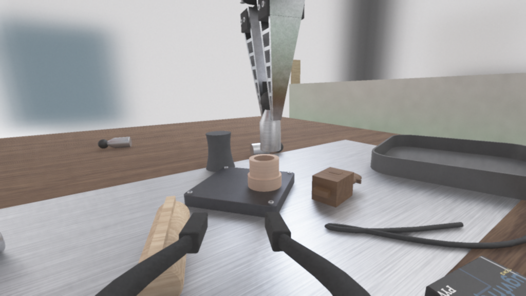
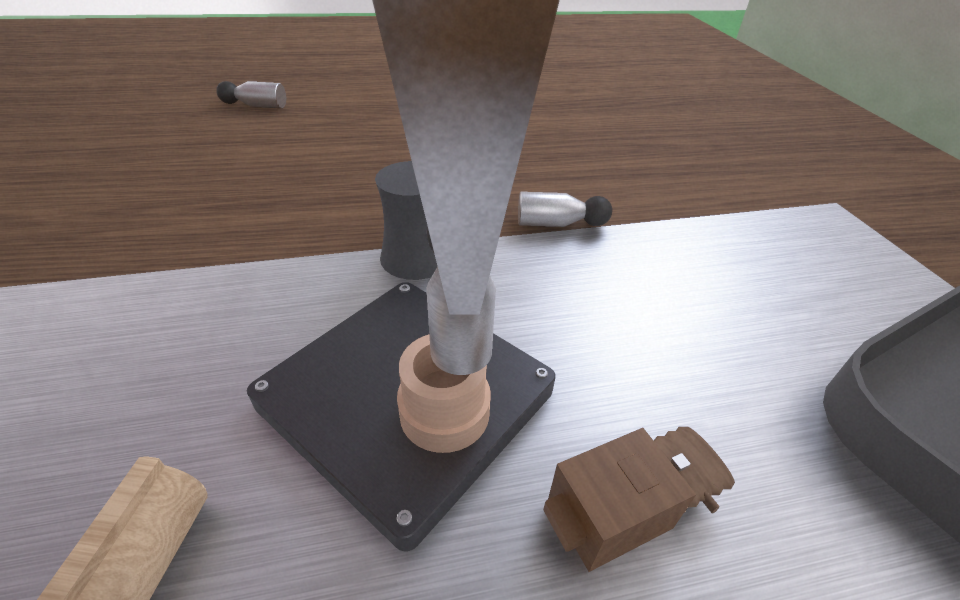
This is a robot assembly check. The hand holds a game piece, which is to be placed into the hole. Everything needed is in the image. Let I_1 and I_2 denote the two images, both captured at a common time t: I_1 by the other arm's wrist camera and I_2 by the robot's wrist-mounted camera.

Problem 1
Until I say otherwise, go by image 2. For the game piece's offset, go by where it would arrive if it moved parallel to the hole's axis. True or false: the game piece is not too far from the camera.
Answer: True

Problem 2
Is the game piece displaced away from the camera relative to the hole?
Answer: No

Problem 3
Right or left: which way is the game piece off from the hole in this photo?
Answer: It's off to the right.

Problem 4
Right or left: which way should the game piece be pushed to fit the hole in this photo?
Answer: It should be pushed to the left.
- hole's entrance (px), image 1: [264, 157]
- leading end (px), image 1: [270, 149]
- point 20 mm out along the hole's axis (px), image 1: [263, 137]
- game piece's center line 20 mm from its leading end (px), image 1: [270, 129]
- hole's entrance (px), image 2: [442, 363]
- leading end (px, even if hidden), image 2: [461, 351]
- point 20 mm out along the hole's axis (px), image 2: [441, 321]
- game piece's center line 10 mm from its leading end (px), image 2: [461, 330]
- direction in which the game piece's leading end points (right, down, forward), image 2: [-0.02, 0.74, 0.67]
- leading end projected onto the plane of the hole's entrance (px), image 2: [461, 367]
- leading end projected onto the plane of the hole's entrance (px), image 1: [270, 157]
